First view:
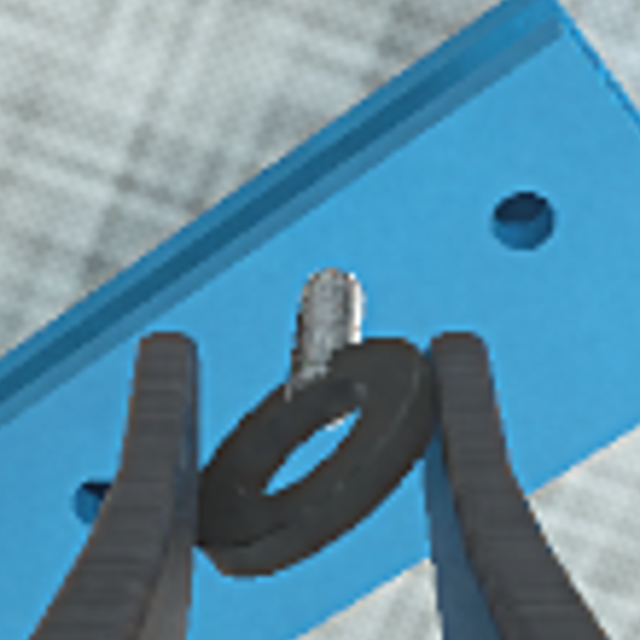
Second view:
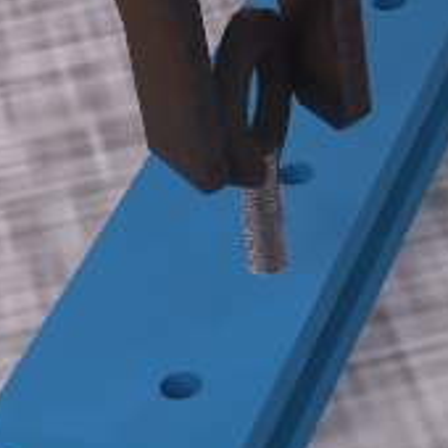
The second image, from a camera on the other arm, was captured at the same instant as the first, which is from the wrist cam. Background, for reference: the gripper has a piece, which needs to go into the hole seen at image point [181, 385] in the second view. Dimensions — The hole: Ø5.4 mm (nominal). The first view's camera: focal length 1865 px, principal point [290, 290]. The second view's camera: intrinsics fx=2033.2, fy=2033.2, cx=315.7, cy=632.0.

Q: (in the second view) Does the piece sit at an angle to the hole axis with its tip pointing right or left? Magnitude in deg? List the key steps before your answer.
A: Tip at [267, 266]
30 mm back along its center line: [247, 37]
If it were straight, that would be at [233, 48]
The difference has a component of 15.8 px right
At about 8.9 px/mm, that's 15.8 / 8.9 = 1.8 mm
Its back end leans asin(1.8 / 30) = 3° that way, so its tip points left
Final answer: Left, 3°
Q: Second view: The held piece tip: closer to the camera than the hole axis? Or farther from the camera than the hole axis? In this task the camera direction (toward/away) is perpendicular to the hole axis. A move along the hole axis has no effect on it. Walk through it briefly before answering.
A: The second view: tip at [267, 266], hole at [181, 385]
The first view: tip at [332, 294], hole at [523, 221]
Let g be the gap along the axis, d the offset away from the second view's camera, and s the offset to the right in the second view
s ≈ 13.1 mm
In the second view it looks 12.2 mm out along the axis: 0.78 g + 0.63 d - 0.02 s = 12.2
In the first view it looks -15.8 mm across the axis (right is positive): -0.69 d - 0.73 s = -15.8
Solving: g = 8.7 mm, d = 9.0 mm
Final answer: Farther
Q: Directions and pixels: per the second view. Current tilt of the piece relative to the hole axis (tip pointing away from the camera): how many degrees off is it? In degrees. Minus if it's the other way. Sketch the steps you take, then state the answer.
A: Tip at [267, 266]
30 mm back along its center line: [247, 37]
If it were straight, that would be at [233, 48]
The difference has a component of 9.4 px farther from the camera
At about 4.65 px/mm, that's 9.4 / 4.65 = 2.0 mm
Its back end leans asin(2.0 / 30) = 4° that way, so its tip points closer to the camera
Final answer: -4
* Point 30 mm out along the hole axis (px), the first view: [572, 404]
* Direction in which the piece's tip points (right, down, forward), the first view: [0.08, -0.47, 0.88]
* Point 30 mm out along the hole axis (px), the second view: [138, 178]
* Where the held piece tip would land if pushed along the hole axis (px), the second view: [276, 321]
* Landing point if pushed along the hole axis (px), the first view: [330, 248]
